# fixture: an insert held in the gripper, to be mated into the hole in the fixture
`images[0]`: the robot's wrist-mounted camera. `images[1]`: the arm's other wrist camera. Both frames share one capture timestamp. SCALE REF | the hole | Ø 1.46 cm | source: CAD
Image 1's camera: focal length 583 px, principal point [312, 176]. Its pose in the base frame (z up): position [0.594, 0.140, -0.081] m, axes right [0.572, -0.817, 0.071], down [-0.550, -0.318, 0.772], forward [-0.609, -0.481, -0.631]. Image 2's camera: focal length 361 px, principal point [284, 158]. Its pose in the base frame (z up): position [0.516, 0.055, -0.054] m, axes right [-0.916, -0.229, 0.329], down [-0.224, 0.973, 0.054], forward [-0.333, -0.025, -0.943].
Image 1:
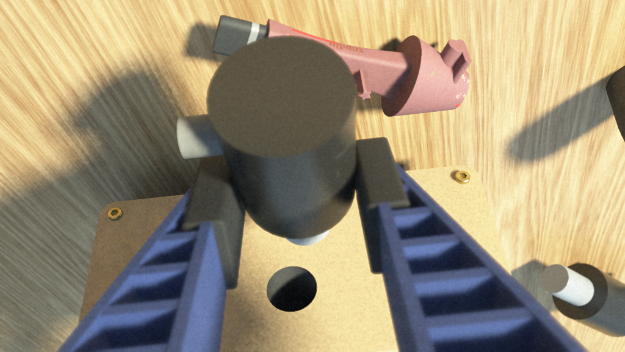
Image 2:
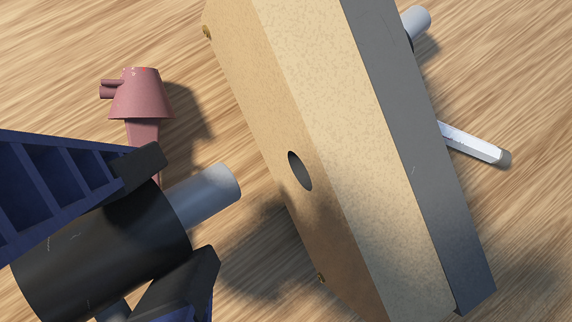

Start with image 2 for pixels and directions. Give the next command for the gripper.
Swing the insert's rear end 2° up in the image and 10° farther from the camera, pivoting on its tip. Shift the insert 7.9 mm down in the image and 6.5 mm closer to the camera. Then guide it straight in.
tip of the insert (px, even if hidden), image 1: [305, 222]
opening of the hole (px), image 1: [291, 288]
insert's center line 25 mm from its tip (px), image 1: [296, 178]
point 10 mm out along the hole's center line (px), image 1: [287, 270]
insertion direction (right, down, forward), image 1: [0.08, 0.63, 0.78]
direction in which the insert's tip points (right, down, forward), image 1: [0.07, 0.47, 0.88]
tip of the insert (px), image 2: [229, 180]
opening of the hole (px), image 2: [299, 171]
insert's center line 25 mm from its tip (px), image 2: [157, 221]
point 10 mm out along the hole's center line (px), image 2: [272, 185]
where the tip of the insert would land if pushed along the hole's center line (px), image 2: [283, 152]
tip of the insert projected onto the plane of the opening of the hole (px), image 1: [311, 261]
